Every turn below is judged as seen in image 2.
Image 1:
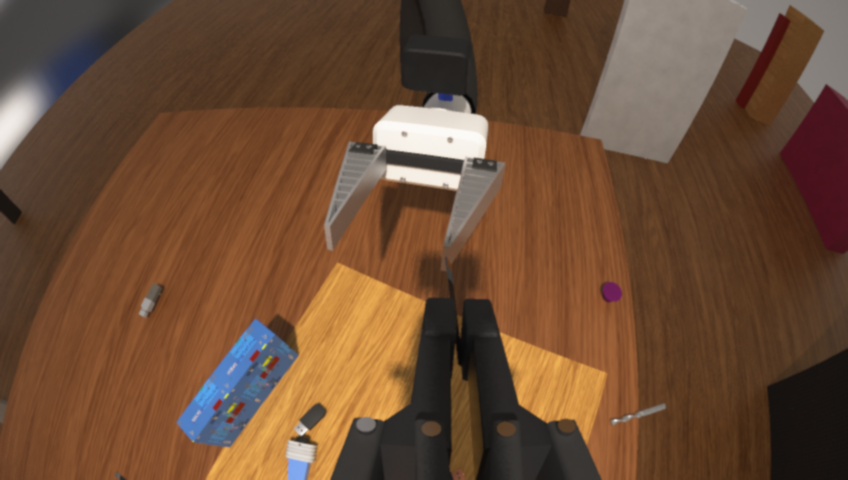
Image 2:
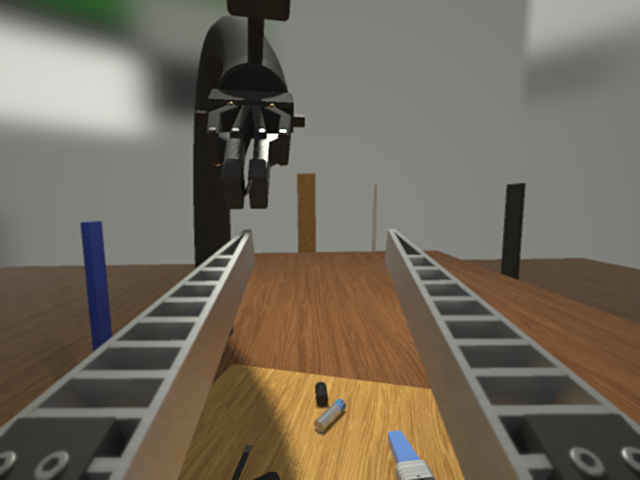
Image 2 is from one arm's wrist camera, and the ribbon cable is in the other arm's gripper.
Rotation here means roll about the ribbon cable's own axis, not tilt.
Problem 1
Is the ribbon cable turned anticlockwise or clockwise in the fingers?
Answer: clockwise
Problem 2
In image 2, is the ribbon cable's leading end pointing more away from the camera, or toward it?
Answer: toward
